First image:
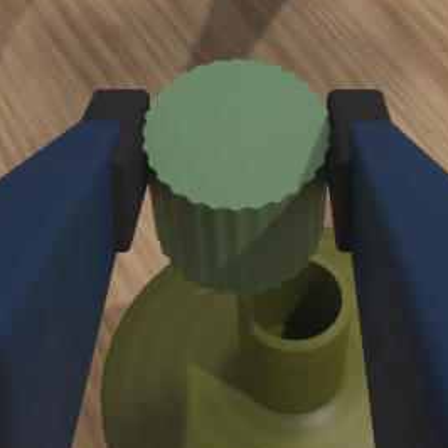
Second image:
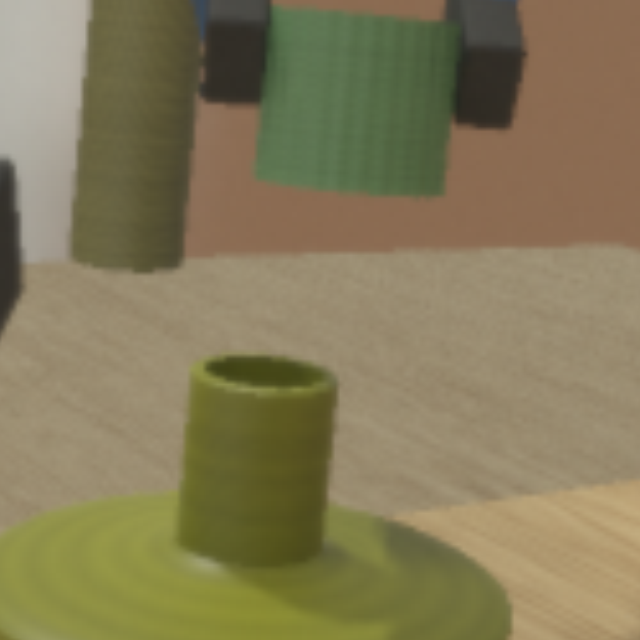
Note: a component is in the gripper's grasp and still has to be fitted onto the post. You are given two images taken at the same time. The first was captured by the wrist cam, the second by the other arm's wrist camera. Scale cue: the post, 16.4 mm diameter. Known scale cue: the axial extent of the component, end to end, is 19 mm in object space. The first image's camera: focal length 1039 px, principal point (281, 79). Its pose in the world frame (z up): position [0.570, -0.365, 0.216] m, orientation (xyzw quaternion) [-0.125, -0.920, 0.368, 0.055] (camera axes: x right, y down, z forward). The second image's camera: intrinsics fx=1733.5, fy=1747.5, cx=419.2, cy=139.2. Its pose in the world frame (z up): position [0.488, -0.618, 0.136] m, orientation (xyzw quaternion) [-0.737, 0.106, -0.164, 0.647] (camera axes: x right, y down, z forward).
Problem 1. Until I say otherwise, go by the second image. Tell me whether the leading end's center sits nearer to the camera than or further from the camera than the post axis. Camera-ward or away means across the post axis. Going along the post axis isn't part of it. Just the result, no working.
Further
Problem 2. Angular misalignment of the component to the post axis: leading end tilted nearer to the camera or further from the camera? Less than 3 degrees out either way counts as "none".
Nearer
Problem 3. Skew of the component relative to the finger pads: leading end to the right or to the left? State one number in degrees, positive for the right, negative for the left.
0
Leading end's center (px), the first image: (240, 219)
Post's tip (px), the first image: (294, 297)
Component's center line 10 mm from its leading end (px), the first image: (238, 174)
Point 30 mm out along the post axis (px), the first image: (299, 163)
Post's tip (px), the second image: (265, 371)
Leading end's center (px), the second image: (348, 185)
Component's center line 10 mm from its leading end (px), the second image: (357, 94)
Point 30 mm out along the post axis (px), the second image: (291, 99)
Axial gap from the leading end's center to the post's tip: 2.1 cm
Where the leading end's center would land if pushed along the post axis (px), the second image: (330, 372)
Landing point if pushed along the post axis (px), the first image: (242, 308)
